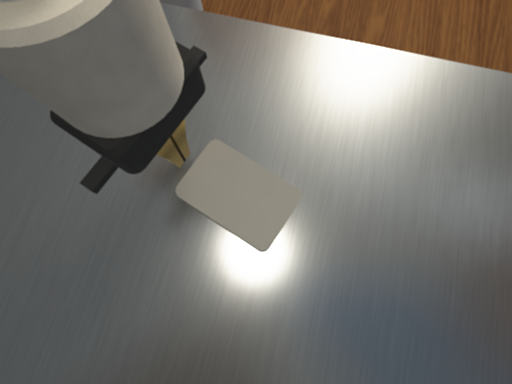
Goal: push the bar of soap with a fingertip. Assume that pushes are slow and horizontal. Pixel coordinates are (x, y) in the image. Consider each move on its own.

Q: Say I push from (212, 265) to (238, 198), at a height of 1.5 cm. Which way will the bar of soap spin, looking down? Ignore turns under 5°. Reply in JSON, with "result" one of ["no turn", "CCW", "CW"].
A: {"result": "no turn"}

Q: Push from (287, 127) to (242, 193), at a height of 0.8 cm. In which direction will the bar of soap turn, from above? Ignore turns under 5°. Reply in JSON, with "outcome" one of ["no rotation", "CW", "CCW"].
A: {"outcome": "no rotation"}

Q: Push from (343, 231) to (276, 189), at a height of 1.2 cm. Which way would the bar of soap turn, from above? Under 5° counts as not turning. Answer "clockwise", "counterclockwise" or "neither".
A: counterclockwise

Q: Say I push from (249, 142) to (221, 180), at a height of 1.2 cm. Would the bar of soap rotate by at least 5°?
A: Yes.

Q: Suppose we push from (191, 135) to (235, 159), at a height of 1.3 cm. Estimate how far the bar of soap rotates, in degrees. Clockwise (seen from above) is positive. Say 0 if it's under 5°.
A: 13

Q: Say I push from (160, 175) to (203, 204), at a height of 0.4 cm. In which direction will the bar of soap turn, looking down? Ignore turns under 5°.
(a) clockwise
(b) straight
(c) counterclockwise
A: c

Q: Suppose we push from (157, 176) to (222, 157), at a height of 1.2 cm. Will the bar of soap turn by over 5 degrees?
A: Yes

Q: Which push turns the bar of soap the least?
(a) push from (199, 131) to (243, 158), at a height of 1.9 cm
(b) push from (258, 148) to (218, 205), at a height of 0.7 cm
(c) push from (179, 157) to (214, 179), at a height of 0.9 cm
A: (c)

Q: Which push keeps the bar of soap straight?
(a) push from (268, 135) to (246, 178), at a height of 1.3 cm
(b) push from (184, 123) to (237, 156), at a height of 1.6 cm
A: (a)
